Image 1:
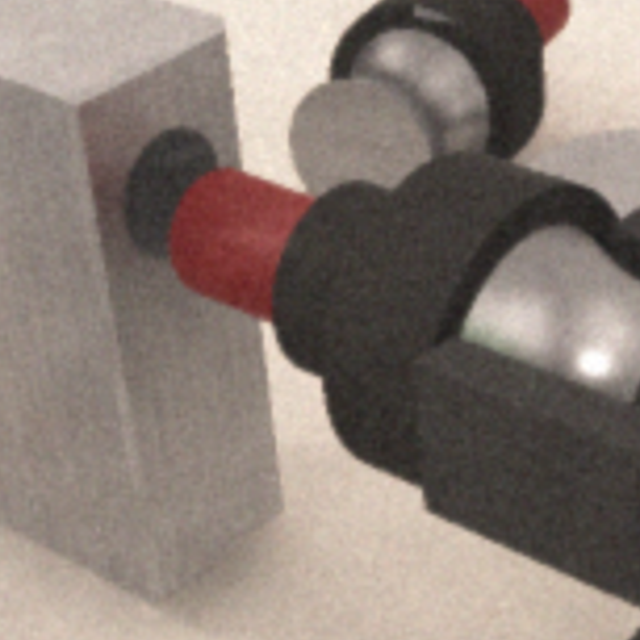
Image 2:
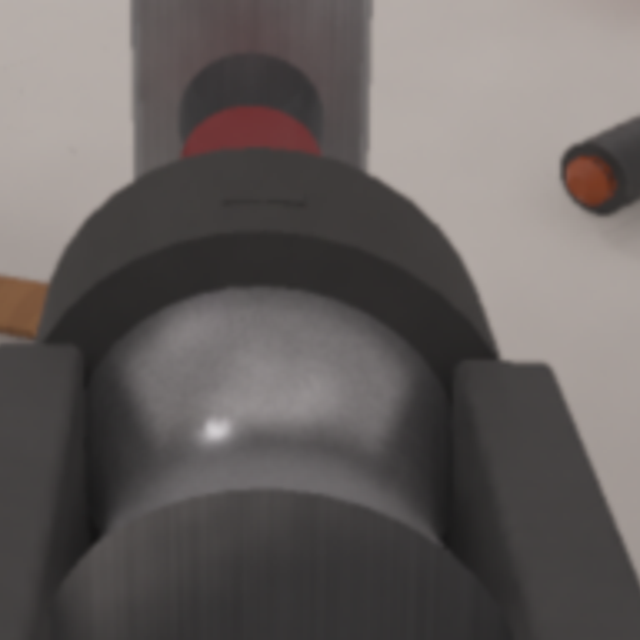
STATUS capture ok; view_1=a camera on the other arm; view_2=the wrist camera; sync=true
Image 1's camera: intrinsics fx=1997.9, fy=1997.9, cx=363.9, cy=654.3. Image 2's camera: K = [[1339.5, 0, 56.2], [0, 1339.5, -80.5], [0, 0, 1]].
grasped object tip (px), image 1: (213, 230)
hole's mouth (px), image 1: (172, 193)
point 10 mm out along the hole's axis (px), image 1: (228, 214)
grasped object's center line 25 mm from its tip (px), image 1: (360, 286)
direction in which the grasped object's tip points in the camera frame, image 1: [-0.75, -0.39, 0.54]
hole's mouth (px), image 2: (250, 121)
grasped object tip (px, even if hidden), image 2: (251, 170)
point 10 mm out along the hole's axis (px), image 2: (252, 157)
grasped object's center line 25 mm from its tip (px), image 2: (256, 285)
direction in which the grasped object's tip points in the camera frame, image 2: [0.12, -0.25, 0.96]
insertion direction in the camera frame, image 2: [0.12, -0.25, 0.96]
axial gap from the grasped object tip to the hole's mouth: 7 mm
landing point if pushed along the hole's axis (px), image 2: (250, 145)
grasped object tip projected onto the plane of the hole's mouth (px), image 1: (175, 215)
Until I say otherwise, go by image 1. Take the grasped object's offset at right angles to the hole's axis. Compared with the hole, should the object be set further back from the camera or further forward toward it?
Further forward
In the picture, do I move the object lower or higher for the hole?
Move it higher in the picture.
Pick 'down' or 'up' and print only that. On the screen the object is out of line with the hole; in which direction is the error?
down
